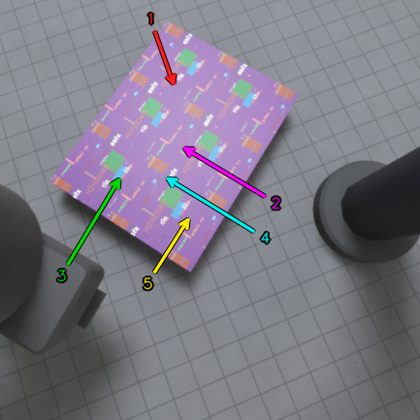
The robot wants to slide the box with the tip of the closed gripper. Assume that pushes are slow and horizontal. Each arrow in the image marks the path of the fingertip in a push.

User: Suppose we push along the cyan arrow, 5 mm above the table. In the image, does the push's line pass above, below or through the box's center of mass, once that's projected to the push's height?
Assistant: Below it

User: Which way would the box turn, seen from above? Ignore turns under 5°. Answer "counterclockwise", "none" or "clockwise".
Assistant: clockwise
